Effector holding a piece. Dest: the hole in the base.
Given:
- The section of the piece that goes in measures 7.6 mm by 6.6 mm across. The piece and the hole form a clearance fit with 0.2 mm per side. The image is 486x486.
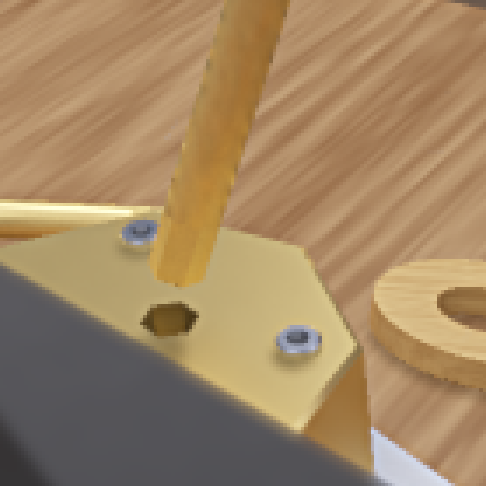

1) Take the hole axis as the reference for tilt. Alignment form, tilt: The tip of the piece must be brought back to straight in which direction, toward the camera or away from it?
The tip must be brought back 5° away from the camera.
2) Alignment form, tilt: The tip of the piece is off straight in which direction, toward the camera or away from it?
The tip is off straight by 5° toward the camera.
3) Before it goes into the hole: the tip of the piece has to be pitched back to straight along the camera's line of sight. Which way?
Away from the lens
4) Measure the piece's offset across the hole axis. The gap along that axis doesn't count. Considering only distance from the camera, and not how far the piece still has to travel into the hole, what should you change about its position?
Move it closer to the camera
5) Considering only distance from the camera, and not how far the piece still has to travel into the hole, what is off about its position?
It is too far from the camera
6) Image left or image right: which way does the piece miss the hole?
Image right
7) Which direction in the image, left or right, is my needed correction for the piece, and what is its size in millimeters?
Left, 1.5 mm
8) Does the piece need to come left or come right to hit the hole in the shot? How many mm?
Left, 1.5 mm
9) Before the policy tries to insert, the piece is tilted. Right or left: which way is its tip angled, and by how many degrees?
Left, 20 degrees
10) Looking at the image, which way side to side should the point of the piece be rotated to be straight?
Right
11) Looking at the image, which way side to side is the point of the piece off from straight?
Left
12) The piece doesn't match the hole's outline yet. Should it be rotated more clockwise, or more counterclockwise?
It should be rotated more counterclockwise.
